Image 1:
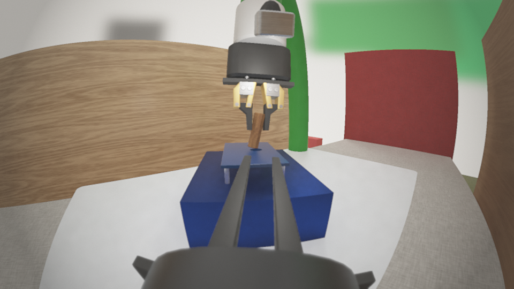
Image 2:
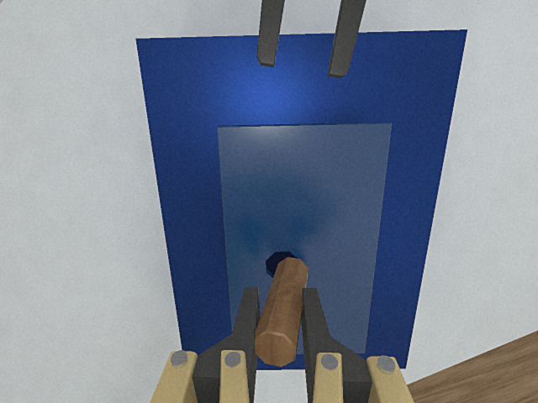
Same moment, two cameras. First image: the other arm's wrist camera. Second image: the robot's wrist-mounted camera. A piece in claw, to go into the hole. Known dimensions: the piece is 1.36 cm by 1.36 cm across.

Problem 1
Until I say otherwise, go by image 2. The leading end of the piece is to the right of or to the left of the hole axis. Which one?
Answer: right
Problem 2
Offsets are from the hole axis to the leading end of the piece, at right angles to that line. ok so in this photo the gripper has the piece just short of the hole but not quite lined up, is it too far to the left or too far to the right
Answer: too far to the right
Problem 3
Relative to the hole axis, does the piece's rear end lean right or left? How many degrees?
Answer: 11.9° left
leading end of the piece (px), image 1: (252, 147)
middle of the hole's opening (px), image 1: (256, 149)
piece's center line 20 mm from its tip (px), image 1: (255, 132)
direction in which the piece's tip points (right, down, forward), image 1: [-0.21, 0.97, 0.16]
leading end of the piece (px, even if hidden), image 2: (292, 270)
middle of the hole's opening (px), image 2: (282, 266)
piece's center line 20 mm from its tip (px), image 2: (286, 298)
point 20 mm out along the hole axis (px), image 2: (284, 293)
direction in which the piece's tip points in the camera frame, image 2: [0.22, -0.33, 0.92]
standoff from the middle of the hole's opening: 3 mm
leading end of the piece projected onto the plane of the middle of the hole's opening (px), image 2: (292, 266)
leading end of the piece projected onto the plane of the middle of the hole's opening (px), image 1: (252, 149)
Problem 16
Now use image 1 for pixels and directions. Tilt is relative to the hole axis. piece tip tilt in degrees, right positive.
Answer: -11.9
